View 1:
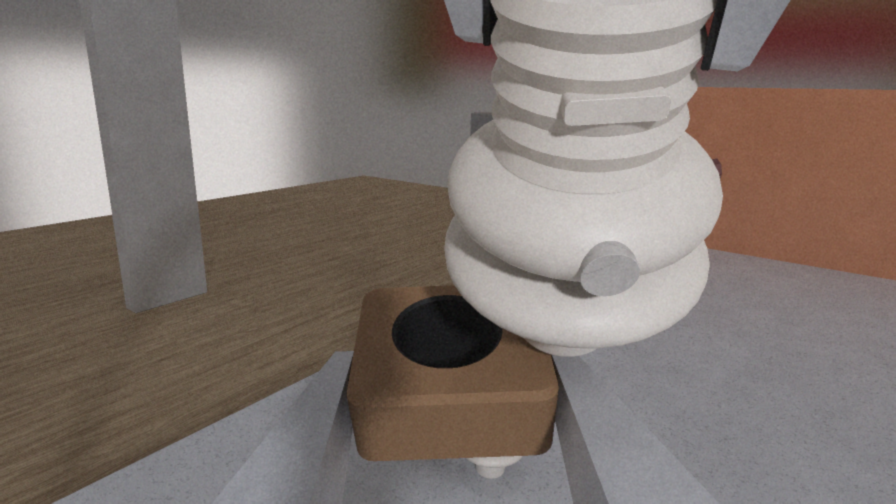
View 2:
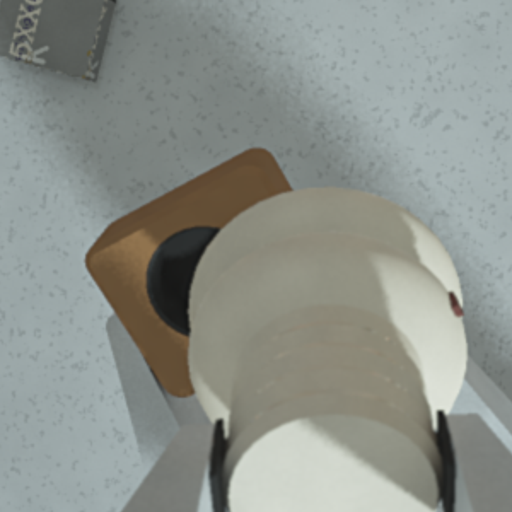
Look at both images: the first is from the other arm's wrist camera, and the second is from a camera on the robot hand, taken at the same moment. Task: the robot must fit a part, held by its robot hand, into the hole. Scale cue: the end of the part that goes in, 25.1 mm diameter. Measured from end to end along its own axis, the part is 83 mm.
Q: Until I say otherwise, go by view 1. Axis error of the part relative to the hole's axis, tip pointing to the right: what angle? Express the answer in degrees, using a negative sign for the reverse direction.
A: 1

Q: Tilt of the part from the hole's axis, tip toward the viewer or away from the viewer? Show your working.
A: Tip at (562, 319)
50 mm back along its center line: (582, 151)
If it were straight, that would be at (581, 134)
The difference has a component of 14.4 px toward the viewer
At about 1.93 px/mm, that's 14.4 / 1.93 = 7.5 mm
Its rear end leans asin(7.5 / 50) = 9° that way, so its tip points away from the viewer
So: Away

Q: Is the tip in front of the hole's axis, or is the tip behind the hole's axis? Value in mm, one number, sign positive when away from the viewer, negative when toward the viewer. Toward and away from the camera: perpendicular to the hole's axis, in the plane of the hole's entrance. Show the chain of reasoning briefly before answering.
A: View 1: tip at (562, 319), hole at (446, 328)
View 2: tip at (323, 258), hole at (206, 284)
Let g be the gap along the axis, d the offset away from view 1's camera, and s the offset to the right in view 1
s ≈ 30.4 mm
In view 1 it looks 1.1 mm out along the axis: 0.76 g + 0.65 d - 0.09 s = 1.1
In view 2 it looks -15.8 mm out along the axis: 0.38 g - 0.67 d - 0.64 s = -15.8
Solving: g = 6.5 mm, d = -1.7 mm
So: -1.7

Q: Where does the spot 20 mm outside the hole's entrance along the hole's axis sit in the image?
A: (444, 268)

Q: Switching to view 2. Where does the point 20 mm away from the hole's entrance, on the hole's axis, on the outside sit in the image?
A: (194, 315)

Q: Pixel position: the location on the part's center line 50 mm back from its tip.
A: (328, 379)

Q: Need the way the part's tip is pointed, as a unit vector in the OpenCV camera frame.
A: [-0.01, -0.46, 0.89]

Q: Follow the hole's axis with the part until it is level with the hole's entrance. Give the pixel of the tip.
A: (324, 249)

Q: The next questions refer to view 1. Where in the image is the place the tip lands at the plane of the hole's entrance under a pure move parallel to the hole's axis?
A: (560, 338)

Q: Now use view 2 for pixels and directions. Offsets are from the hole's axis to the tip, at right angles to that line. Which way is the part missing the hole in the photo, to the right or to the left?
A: It's missing it to the right.
